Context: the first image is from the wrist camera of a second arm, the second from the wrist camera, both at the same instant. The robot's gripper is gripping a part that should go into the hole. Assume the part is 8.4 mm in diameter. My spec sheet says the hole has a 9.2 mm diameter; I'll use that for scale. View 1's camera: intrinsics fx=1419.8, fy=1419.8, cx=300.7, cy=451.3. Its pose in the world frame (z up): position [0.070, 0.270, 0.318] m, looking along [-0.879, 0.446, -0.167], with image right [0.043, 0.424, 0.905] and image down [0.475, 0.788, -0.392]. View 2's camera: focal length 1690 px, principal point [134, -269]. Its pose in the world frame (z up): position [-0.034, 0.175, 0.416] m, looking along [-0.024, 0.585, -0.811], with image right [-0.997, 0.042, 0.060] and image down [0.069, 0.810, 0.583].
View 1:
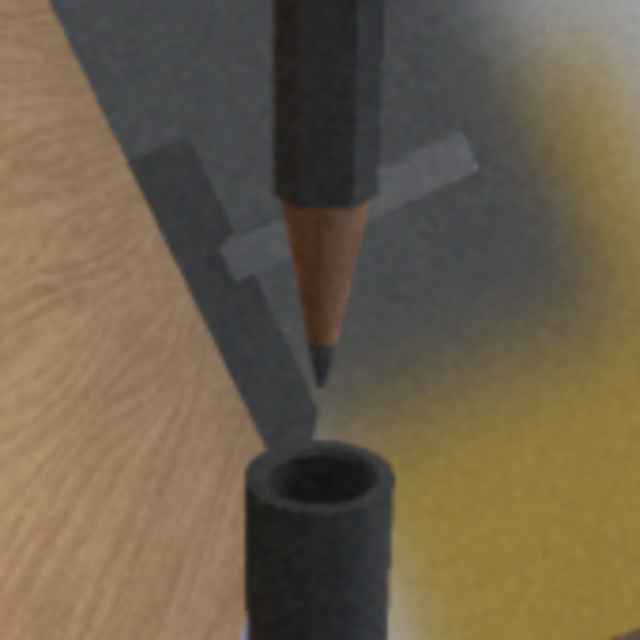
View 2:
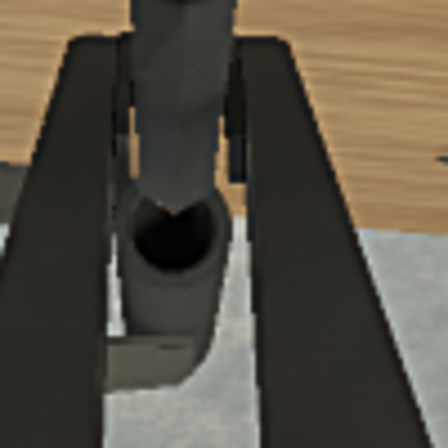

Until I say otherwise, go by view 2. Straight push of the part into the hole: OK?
Yes. It's lined up and straight, so slide it straight in.
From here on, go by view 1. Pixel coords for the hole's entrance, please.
[319, 475]
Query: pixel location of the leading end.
[321, 385]
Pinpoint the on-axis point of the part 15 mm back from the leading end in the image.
[324, 216]
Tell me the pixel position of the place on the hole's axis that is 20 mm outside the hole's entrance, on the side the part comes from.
[323, 260]
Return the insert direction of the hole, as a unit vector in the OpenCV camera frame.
[-0.01, 0.88, 0.47]
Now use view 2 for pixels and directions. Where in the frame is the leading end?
[173, 209]
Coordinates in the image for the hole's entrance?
[172, 227]
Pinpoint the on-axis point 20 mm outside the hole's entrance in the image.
[174, 183]
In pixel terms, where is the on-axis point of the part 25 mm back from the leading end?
[175, 147]
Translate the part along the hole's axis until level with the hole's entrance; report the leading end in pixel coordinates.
[172, 227]
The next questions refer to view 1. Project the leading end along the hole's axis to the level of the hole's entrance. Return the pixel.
[319, 475]
